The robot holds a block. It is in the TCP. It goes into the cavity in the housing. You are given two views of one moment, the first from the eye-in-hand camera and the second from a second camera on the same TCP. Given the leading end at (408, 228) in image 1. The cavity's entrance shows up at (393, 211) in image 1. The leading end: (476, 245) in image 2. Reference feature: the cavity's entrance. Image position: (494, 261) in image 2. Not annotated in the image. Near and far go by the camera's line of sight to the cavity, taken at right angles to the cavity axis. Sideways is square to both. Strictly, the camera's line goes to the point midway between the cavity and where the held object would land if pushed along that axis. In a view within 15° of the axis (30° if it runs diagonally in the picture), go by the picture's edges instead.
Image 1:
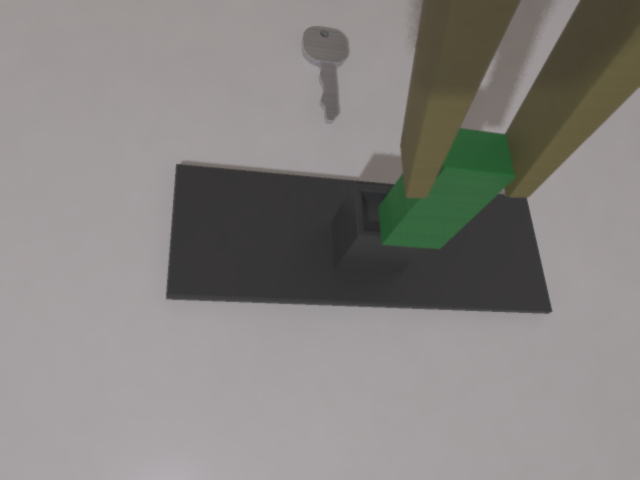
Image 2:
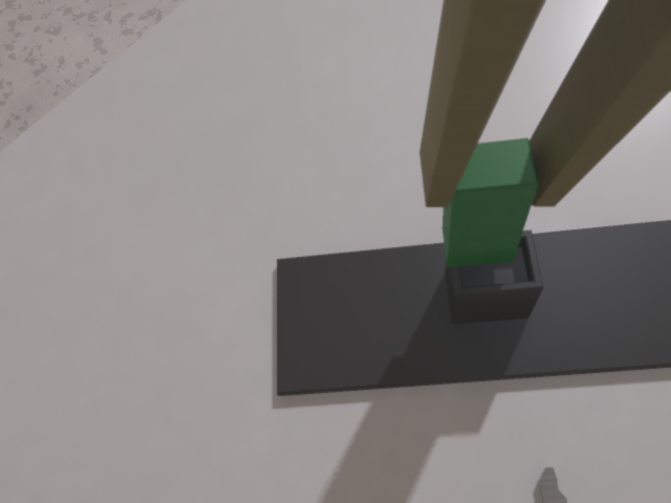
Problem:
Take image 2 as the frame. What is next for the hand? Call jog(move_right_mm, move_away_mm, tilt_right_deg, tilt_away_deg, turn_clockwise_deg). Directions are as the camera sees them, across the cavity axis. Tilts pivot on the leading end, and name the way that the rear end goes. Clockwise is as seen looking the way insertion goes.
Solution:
jog(5.6, -3.8, 0, 0, -1)

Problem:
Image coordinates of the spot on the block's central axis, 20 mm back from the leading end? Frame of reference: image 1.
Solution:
(436, 196)

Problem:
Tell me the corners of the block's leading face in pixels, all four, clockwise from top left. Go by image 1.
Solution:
(379, 209), (432, 214), (437, 248), (382, 244)

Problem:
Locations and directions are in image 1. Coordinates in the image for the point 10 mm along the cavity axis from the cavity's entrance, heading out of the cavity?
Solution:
(406, 195)

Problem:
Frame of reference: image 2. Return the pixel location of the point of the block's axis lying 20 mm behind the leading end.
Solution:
(482, 211)

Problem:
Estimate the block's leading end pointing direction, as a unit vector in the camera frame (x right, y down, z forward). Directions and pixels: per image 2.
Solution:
[0.14, 0.42, 0.90]

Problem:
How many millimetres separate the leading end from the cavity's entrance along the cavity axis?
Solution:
0.1 mm

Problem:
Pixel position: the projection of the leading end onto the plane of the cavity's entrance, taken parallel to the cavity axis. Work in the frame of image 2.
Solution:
(476, 245)

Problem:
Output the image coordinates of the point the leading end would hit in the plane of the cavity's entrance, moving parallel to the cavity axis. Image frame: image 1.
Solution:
(408, 228)

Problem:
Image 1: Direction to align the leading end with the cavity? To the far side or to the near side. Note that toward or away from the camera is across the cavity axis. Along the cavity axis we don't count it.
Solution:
Far side

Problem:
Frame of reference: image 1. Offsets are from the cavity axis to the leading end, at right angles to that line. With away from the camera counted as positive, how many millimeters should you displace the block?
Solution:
1.5 mm
